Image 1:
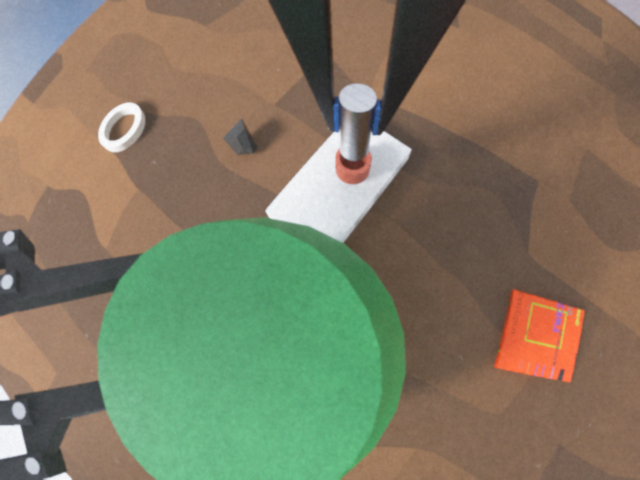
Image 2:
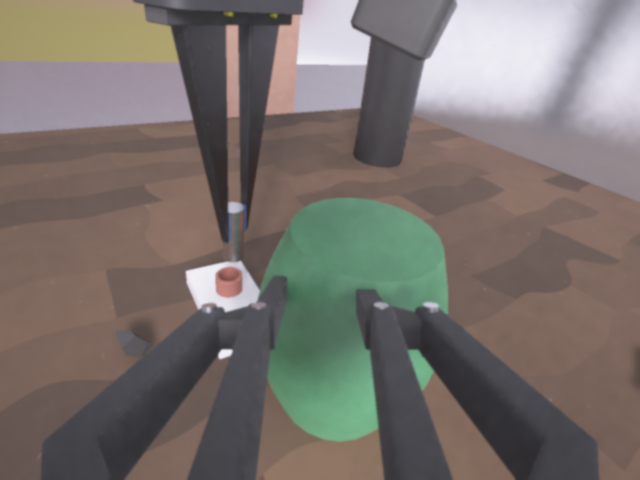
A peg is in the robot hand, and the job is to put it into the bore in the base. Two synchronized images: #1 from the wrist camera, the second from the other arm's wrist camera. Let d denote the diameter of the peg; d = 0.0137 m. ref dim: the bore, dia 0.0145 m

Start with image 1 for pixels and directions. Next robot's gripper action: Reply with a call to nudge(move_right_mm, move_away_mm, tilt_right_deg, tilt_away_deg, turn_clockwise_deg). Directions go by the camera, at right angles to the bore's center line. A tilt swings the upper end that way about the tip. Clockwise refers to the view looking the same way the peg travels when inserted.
nudge(-0.2, 4.2, 0, 0, 0)
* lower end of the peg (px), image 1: [354, 147]
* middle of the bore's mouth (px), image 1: [353, 157]
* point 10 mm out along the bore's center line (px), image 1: [354, 148]
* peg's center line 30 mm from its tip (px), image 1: [357, 110]
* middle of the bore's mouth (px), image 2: [228, 274]
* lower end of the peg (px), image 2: [233, 256]
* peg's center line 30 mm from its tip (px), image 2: [232, 218]
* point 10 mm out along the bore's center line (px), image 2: [228, 263]
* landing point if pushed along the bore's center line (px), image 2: [233, 276]
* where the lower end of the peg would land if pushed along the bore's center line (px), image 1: [353, 164]
